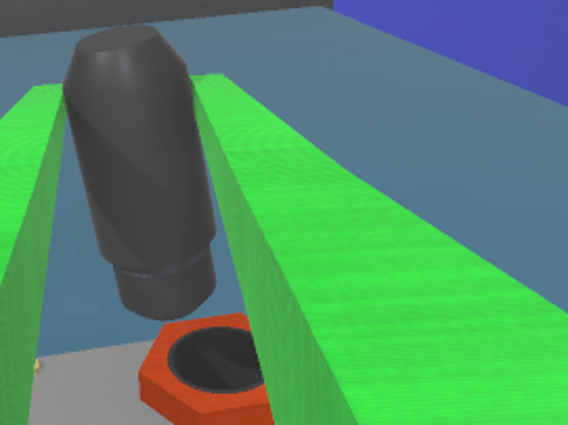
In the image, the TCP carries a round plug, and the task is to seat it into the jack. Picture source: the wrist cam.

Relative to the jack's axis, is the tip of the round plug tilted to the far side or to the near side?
far side

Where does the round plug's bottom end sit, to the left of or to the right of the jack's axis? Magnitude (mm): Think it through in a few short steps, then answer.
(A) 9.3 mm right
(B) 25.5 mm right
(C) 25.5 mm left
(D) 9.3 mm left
Tip at (170, 299), jack at (221, 358)
Gap along the axis ≈ 13.0 mm
Pushed straight in, it lands at (173, 359)
Its miss has a component of 48.1 px left
Scale that way ≈ 5.15 px/mm
Offset = 48.1 / 5.15 = 9.3 mm
Final answer: D
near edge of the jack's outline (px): (225, 390)
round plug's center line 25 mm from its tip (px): (146, 182)
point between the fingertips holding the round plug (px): (128, 89)
